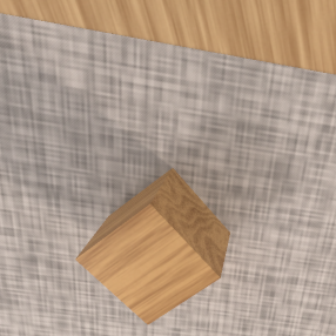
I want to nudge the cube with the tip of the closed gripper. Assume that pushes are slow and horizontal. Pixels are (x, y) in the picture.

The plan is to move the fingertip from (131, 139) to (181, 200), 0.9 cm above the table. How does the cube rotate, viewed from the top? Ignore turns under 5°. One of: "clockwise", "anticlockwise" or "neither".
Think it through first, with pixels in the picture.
In the picture, it goes mostly down.
The center of mass is at (160, 244). Projected to the push's height, it's at (167, 231).
The push's line passes right of the center of mass.
Pushing down, right of the center of mass, turns it clockwise.
Answer: clockwise
